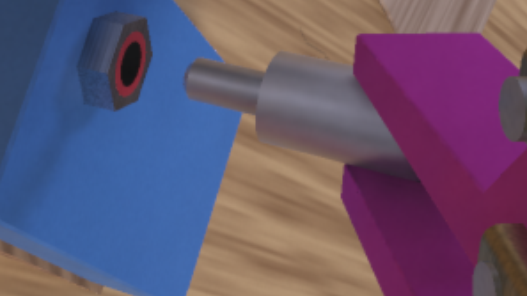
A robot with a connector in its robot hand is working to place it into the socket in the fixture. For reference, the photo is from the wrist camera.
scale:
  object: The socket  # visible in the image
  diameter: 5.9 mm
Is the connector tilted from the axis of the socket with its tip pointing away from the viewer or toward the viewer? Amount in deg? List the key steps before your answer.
If it were straight, the connector would be seen about 69° from end-on
It's seen about 69° from end-on
Its tail end leans 69 - 69 = 0°
Answer: 0°
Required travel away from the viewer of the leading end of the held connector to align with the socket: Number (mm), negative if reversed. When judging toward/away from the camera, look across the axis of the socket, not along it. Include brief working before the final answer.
Tip at (189, 77), socket at (130, 63)
Gap along the axis ≈ 6.5 mm
Pushed straight in, it lands at (142, 66)
Its miss has a component of 12.3 px away from the viewer
Scale that way ≈ 3.2 px/mm
Offset = 12.3 / 3.2 = 3.8 mm
Answer: -3.8
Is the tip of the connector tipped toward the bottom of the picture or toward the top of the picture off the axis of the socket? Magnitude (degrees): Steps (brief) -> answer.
Tip at (189, 77)
20 mm back along its center line: (346, 113)
If it were straight, that would be at (346, 112)
The difference has a component of 1.3 px toward the bottom of the picture
At about 8.51 px/mm, that's 1.3 / 8.51 = 0.2 mm
Its tail end leans asin(0.2 / 20) = 1° that way, so its tip points toward the top of the picture
Answer: up, 1°
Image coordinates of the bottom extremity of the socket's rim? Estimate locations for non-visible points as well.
(125, 86)
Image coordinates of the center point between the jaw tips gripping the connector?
(408, 118)
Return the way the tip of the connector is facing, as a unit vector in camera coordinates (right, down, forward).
[-0.85, -0.19, 0.49]
